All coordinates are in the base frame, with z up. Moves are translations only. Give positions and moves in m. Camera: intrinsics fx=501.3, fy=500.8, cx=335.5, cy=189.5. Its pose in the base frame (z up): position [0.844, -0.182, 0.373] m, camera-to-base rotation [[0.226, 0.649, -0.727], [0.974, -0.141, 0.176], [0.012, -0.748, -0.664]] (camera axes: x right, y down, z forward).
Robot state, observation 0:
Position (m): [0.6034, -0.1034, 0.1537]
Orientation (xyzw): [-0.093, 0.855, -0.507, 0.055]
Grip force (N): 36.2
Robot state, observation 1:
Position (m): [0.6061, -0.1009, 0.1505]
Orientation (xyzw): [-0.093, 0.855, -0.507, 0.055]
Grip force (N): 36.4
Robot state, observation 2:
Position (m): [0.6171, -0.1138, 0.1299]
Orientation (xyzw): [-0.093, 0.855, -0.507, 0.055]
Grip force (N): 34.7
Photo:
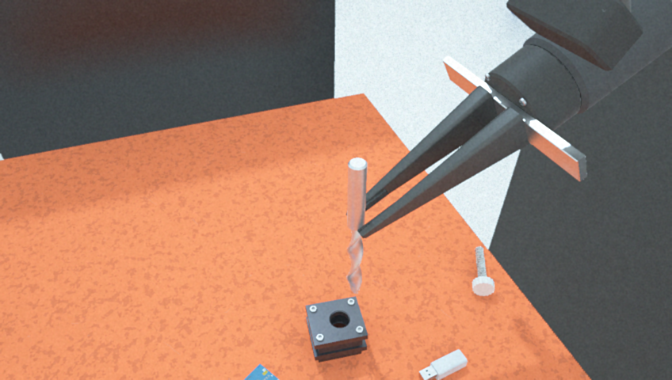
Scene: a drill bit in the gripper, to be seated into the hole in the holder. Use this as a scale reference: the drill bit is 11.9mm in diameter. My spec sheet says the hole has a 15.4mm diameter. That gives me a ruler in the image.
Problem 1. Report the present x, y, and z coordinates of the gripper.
[0.6171, -0.1138, 0.1299]
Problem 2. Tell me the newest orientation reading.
[-0.093, 0.855, -0.507, 0.055]
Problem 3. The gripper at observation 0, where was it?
[0.6034, -0.1034, 0.1537]
